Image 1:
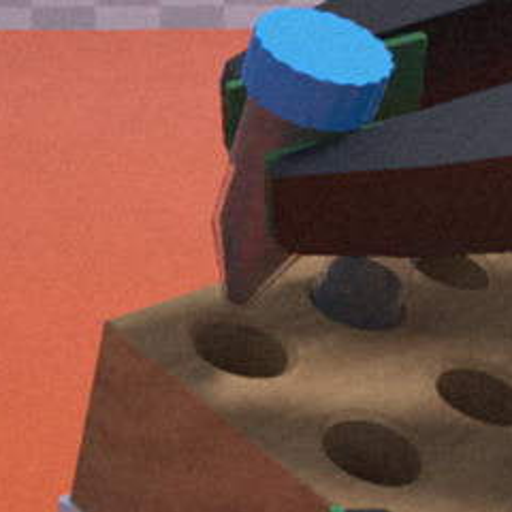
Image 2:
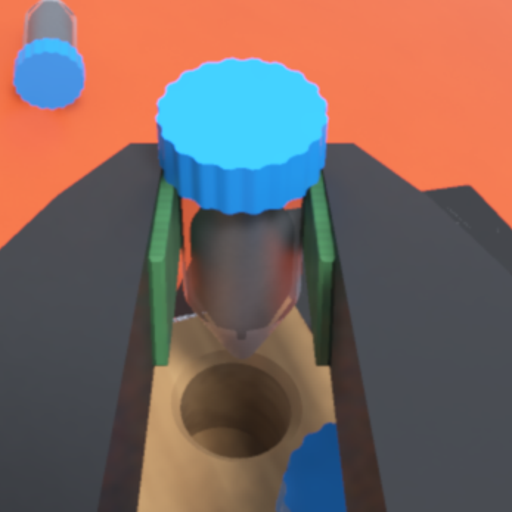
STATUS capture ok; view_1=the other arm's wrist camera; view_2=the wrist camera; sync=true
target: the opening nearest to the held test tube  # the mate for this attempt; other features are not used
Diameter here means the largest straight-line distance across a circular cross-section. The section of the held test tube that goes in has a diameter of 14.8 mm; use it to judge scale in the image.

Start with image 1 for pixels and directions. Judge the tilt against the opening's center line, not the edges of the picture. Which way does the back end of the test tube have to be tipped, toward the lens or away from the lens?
Away from the lens
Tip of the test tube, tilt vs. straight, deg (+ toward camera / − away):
-5°
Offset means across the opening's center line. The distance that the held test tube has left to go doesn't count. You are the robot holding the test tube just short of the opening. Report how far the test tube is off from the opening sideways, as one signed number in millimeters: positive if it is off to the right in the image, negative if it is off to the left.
-3 mm
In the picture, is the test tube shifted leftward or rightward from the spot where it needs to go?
It's shifted leftward.
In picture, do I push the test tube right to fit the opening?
Yes
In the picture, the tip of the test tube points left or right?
left
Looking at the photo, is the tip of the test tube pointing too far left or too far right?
It's pointing too far left.
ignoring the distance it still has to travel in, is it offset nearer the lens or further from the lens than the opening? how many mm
nearer the lens, 2 mm
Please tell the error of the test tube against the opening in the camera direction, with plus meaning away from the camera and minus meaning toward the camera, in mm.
-2 mm
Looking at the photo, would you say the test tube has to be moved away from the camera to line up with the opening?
Yes
